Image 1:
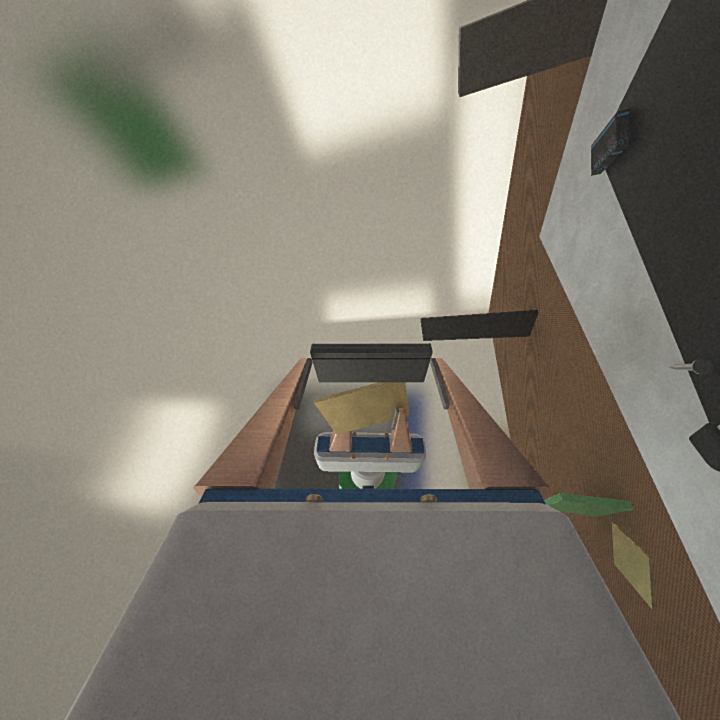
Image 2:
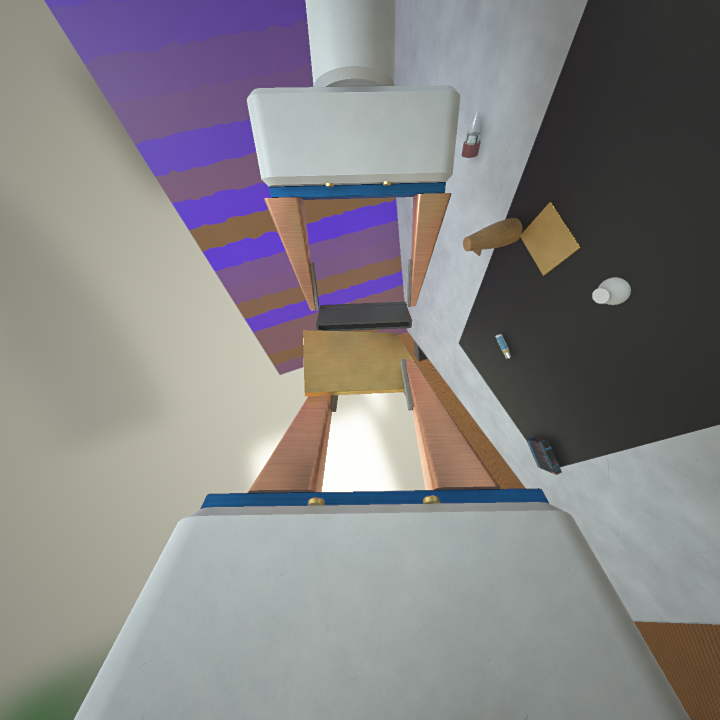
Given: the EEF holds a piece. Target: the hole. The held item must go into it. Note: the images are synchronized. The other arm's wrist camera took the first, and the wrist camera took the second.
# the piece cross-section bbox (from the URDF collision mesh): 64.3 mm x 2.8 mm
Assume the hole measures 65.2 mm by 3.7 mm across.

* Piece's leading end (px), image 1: (358, 389)
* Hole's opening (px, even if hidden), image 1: (371, 377)
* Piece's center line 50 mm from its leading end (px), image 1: (371, 420)
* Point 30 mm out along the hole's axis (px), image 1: (371, 400)
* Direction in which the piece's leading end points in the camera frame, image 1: [-0.18, -0.64, -0.74]
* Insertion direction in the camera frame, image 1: [-0.01, -0.65, -0.76]
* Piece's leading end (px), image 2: (352, 333)
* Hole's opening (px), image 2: (364, 326)
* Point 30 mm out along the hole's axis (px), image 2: (366, 351)
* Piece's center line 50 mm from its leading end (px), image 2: (368, 384)
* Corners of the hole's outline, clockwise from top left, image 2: (318, 325), (409, 321), (409, 326), (319, 330)
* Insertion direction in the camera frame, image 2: [-0.05, -0.61, 0.79]
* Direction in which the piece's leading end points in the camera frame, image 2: [-0.22, -0.59, 0.78]
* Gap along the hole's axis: 11 mm
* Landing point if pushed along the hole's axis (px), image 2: (352, 324)
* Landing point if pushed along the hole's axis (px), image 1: (358, 379)
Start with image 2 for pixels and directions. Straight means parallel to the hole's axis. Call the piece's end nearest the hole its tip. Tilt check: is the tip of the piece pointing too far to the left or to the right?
left
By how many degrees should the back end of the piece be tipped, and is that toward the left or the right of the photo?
10°, toward the left.
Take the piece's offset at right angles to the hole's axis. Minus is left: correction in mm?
9 mm
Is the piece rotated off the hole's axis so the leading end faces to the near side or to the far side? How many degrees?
0 degrees
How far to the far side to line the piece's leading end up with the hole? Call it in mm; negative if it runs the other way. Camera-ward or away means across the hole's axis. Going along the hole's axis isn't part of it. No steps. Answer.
1
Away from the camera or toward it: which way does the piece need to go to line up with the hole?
away
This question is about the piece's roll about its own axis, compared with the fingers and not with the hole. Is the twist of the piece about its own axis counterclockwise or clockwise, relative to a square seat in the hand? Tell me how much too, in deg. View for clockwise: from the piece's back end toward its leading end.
Clockwise, 11 degrees
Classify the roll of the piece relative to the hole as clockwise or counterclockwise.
Clockwise
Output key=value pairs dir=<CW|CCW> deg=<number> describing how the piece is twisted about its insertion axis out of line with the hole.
dir=CW deg=11
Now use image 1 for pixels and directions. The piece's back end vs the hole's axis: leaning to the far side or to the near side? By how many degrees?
Near side, 1 degree
